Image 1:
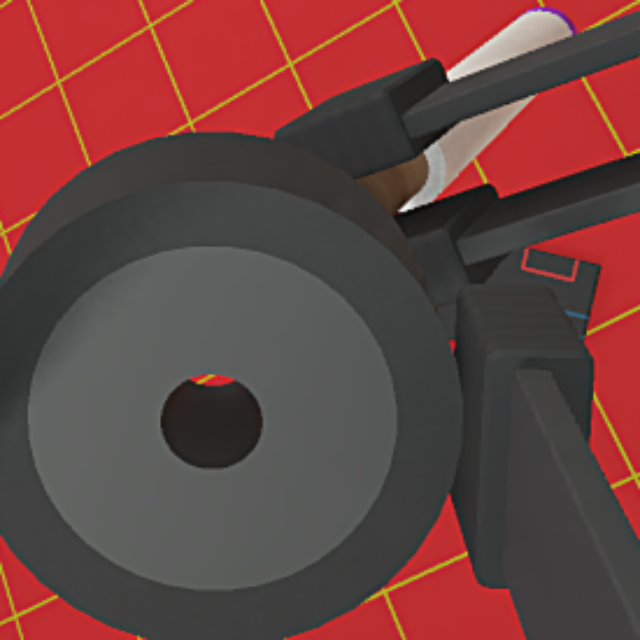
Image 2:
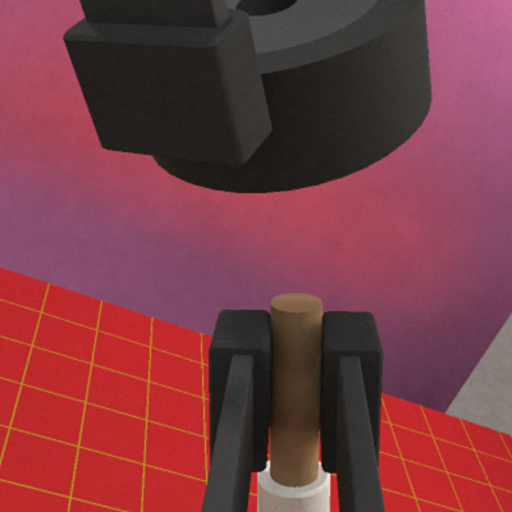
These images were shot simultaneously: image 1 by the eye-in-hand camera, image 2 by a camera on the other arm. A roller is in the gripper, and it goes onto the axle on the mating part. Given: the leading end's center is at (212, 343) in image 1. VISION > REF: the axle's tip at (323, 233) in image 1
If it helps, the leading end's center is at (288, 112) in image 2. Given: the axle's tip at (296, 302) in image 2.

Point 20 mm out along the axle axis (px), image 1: (262, 287)
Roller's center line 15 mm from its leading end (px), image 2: (270, 21)
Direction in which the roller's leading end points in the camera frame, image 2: [0.16, 0.79, 0.59]
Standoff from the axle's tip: 30.5 mm
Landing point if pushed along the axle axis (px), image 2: (286, 297)
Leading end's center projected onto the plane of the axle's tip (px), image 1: (312, 253)
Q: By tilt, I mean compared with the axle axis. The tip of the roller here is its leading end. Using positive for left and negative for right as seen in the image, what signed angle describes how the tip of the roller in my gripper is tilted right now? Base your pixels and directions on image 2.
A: -10°
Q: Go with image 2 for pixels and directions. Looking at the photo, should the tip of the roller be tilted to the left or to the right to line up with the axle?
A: To the left.
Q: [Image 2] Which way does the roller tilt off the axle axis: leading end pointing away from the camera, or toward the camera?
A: Away
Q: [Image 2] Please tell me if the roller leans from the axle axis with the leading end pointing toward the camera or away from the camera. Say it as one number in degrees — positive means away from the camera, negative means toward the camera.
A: 20
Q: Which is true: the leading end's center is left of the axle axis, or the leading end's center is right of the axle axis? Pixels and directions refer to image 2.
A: Left
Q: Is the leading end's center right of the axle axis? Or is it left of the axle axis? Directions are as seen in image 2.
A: Left
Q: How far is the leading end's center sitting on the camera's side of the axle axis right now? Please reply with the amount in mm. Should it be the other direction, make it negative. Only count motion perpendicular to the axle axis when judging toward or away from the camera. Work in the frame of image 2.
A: -2.3
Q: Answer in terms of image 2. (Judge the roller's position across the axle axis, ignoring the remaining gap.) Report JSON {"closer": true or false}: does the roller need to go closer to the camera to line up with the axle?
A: {"closer": true}
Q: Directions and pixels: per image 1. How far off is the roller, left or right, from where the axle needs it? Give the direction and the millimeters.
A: 1.3 mm left
